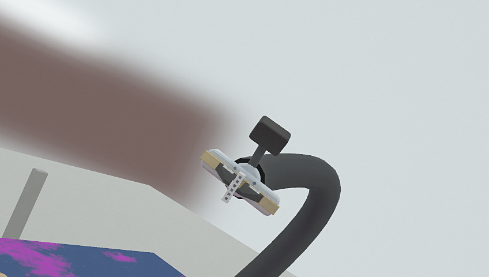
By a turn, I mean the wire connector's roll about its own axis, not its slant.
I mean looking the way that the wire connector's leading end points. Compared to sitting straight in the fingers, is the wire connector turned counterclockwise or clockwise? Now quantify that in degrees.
clockwise, 4°
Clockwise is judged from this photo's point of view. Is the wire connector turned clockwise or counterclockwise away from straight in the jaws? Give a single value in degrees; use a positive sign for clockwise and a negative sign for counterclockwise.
-4
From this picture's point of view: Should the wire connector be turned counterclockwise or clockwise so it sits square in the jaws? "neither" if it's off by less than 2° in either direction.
clockwise
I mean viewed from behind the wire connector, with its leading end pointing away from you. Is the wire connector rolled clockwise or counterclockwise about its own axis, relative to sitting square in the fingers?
clockwise
